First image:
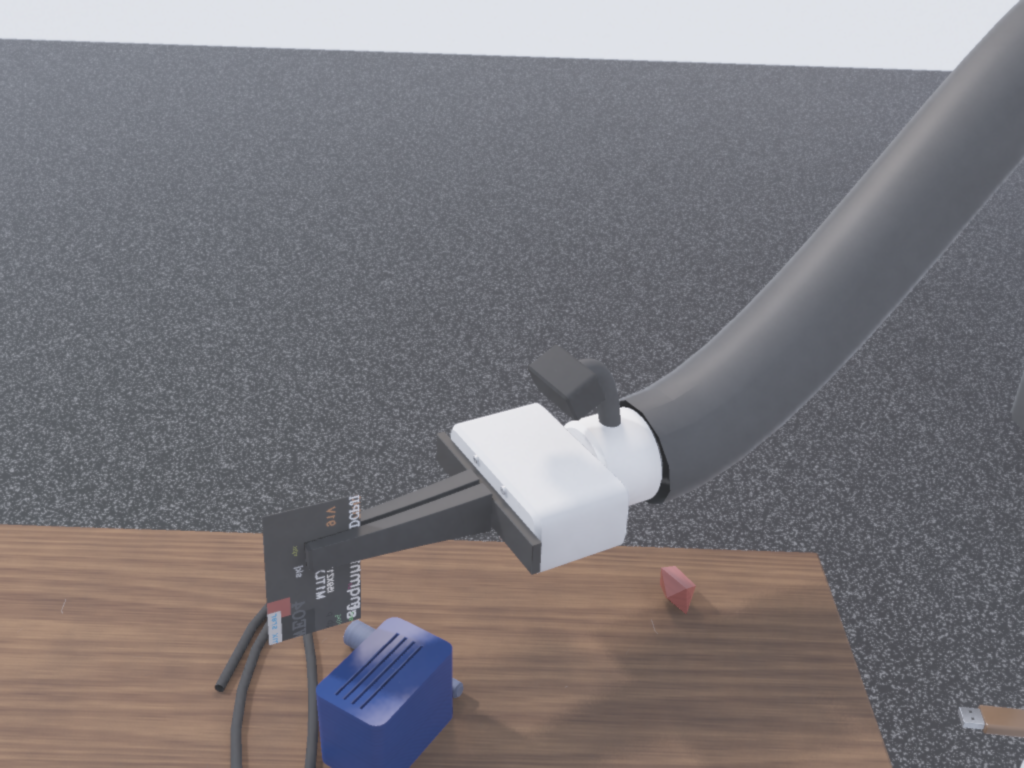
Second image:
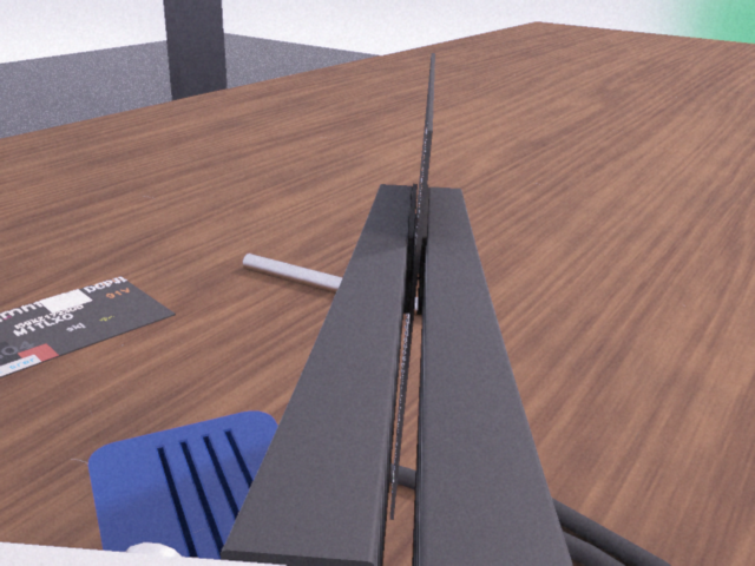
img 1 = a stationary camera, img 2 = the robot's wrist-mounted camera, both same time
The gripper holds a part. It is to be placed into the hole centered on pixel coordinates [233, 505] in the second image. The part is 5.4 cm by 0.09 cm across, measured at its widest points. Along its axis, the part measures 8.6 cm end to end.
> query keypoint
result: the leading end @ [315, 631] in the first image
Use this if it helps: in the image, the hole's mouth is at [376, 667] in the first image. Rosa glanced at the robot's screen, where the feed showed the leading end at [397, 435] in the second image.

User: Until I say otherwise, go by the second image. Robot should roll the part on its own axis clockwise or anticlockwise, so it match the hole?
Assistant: anticlockwise

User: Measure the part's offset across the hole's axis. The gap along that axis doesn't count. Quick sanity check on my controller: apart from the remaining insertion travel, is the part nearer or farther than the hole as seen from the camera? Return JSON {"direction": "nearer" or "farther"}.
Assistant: {"direction": "farther"}

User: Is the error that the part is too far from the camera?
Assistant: Yes

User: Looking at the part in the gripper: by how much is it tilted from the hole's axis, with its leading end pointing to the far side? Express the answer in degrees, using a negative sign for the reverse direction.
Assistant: 3.6

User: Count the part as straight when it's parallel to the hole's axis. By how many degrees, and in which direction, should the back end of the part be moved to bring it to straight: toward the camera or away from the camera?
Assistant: 3.6°, away from the camera

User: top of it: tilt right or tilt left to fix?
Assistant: left

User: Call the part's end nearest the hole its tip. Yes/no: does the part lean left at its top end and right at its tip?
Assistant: no

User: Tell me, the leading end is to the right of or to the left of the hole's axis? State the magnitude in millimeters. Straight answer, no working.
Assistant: 38.4 mm right

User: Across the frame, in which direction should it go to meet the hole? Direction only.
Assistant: left
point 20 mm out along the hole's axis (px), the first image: [374, 640]
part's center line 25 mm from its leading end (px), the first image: [314, 596]
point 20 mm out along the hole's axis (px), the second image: [228, 433]
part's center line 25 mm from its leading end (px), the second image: [406, 351]
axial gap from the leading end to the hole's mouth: 5.7 mm
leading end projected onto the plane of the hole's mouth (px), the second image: [397, 454]
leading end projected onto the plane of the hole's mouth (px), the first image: [316, 638]

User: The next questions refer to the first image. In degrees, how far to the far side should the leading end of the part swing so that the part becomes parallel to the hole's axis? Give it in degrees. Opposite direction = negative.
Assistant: 3.0

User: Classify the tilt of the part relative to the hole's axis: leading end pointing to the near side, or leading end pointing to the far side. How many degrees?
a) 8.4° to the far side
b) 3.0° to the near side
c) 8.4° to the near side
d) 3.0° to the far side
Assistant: b
